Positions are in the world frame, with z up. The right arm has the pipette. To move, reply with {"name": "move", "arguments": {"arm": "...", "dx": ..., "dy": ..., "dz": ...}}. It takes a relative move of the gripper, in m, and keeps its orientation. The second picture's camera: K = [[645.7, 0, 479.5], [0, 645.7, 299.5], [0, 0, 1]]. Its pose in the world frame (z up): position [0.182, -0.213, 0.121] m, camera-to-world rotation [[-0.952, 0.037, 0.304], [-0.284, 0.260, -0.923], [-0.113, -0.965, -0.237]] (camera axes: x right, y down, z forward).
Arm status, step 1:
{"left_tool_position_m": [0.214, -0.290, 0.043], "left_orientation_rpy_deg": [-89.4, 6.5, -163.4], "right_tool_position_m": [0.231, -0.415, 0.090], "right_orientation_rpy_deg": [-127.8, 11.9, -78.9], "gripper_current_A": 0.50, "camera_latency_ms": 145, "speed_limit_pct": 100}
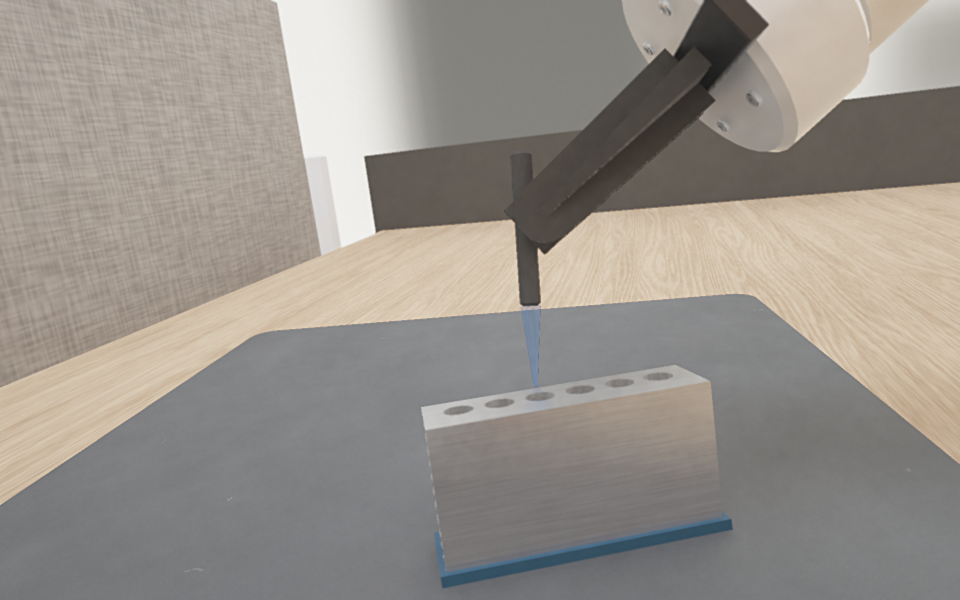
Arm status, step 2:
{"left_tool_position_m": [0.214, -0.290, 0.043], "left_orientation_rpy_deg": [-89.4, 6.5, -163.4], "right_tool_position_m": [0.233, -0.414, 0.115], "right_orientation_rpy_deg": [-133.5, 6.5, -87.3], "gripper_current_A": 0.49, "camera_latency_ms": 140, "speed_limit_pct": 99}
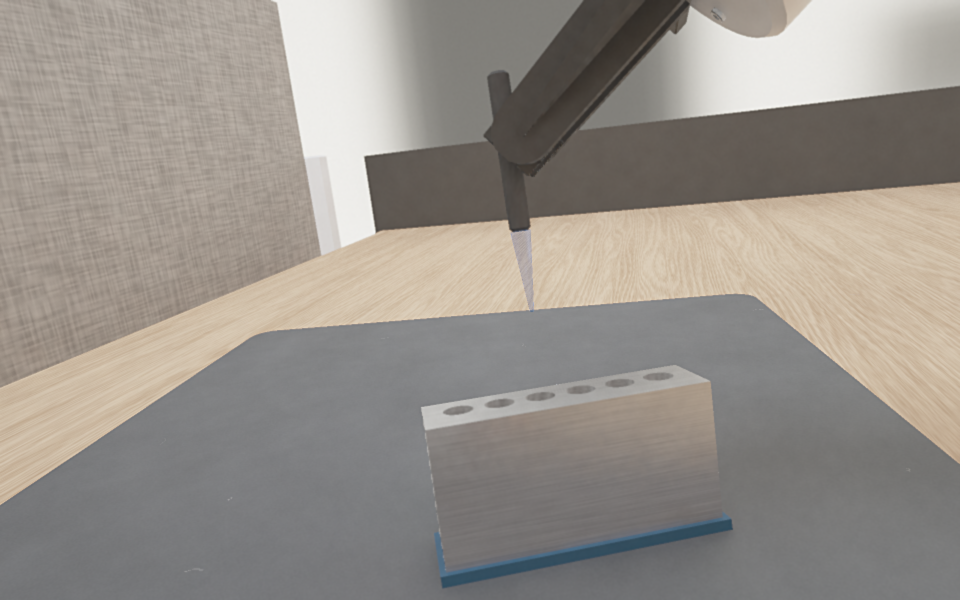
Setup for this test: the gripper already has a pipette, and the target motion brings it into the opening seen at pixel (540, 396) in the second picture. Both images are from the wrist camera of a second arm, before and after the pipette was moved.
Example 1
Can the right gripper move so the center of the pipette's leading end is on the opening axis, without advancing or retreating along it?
{"name": "move", "arguments": {"arm": "right", "dx": -0.002, "dy": 0.011, "dz": 0.001}}
